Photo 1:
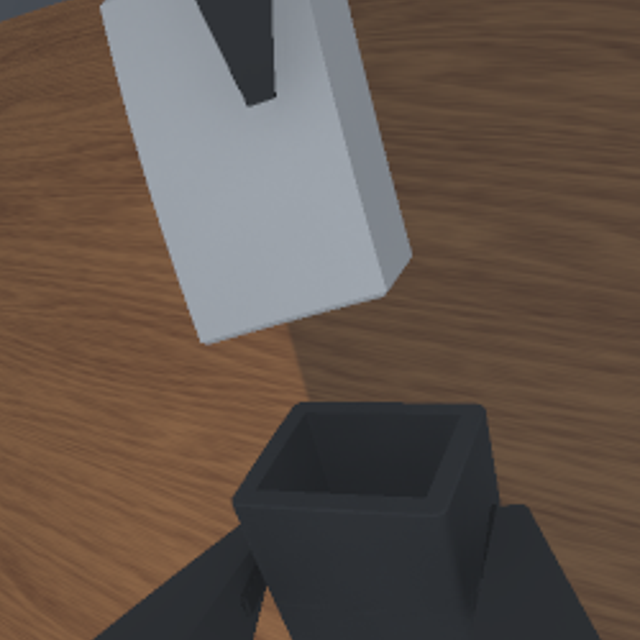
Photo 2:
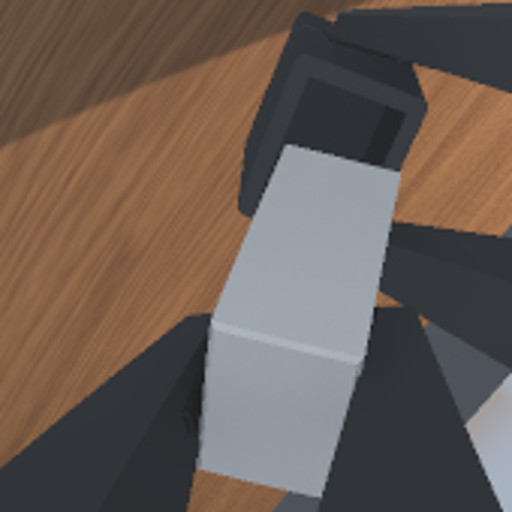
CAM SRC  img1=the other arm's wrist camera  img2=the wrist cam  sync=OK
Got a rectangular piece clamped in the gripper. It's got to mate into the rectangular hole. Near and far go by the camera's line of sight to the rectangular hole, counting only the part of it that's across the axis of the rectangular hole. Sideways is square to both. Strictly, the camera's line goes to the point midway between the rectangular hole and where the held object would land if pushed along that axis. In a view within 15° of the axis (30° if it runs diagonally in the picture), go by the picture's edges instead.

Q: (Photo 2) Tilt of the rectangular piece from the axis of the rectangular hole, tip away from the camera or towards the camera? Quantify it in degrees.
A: Towards, 5.0 deg
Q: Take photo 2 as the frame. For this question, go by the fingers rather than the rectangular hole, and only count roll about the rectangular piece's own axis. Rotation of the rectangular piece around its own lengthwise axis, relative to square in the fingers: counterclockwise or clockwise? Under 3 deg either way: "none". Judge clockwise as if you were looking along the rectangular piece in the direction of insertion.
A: Clockwise
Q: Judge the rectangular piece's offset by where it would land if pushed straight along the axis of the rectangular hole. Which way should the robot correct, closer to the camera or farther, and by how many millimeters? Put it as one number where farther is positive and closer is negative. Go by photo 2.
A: -1.6 mm
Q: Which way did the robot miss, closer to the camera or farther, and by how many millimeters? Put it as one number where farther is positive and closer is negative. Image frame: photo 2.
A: +1.6 mm
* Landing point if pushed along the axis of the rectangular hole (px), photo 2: [324, 165]
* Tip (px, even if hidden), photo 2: [329, 224]
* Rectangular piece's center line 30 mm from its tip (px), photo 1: [257, 119]
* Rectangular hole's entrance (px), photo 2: [330, 158]
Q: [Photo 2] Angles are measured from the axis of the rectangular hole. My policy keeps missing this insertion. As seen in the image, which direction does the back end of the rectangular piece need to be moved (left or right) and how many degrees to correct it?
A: Right, 11.9 degrees
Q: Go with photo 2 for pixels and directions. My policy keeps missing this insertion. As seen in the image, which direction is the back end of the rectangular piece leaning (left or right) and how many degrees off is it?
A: Left, 11.9 degrees
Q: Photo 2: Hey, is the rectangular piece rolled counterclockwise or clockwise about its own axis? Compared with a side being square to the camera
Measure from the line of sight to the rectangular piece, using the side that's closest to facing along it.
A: Counterclockwise
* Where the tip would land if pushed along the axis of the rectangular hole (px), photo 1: [350, 448]
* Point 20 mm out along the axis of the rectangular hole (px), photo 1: [333, 353]
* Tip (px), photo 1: [311, 300]
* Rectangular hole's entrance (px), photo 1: [359, 451]
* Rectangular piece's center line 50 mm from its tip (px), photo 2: [279, 398]
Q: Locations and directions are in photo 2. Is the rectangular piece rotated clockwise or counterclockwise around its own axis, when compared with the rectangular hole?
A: Counterclockwise
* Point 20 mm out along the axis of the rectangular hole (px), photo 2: [334, 196]
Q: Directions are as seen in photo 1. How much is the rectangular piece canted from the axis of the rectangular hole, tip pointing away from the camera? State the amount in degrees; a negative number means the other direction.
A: -12.2
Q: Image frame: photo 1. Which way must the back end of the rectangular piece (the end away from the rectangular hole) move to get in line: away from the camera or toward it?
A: Toward it
